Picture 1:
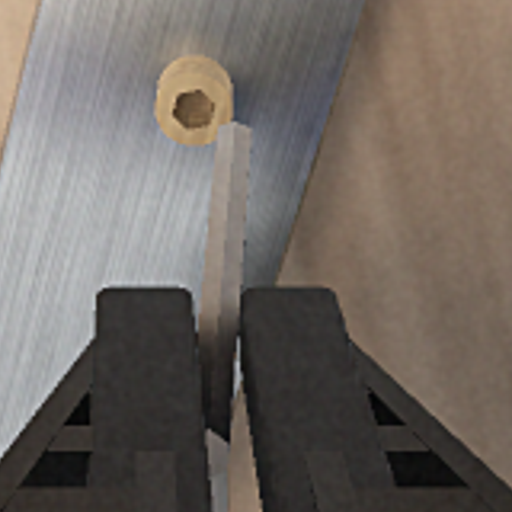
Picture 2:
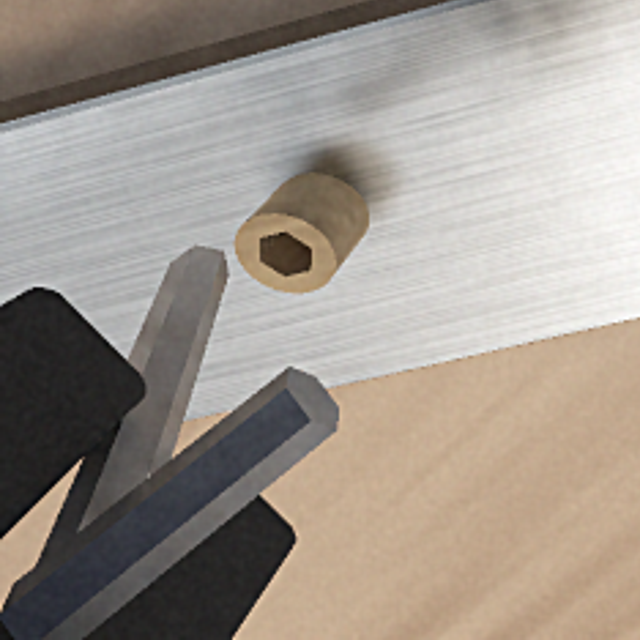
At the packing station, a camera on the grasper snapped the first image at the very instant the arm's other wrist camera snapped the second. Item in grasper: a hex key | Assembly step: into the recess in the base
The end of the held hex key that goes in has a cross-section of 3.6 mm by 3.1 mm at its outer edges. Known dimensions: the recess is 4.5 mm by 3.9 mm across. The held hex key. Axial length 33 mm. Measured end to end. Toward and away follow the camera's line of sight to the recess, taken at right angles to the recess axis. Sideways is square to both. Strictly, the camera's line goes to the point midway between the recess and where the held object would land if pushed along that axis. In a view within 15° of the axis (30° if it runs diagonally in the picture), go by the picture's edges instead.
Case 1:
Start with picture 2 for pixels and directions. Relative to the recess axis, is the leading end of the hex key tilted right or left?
Left
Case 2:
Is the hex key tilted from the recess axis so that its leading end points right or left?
Left
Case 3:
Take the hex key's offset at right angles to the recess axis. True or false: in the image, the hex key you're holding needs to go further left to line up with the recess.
False
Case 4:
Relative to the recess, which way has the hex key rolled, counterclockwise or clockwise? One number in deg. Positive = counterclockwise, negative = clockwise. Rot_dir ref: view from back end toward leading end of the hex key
14
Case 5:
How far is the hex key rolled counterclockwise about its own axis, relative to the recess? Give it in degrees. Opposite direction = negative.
14
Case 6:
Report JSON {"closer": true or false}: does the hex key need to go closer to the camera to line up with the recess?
{"closer": false}
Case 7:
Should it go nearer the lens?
No
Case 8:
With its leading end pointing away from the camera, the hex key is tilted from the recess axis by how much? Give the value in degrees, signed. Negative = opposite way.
27
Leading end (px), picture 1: (234, 132)
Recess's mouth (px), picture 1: (193, 109)
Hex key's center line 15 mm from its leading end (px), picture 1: (222, 274)
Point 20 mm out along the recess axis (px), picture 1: (188, 201)
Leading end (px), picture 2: (200, 267)
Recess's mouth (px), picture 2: (285, 254)
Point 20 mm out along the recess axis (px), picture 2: (88, 482)
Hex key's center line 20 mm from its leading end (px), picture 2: (137, 433)
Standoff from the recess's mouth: 5.5 mm
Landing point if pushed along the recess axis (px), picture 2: (247, 218)
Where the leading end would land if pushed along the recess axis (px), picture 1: (233, 110)
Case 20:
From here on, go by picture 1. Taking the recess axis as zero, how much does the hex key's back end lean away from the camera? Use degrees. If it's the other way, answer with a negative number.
29
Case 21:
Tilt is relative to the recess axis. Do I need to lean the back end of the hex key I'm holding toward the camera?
Yes.
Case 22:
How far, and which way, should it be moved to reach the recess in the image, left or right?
3.9 mm left
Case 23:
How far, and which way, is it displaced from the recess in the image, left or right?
3.9 mm right
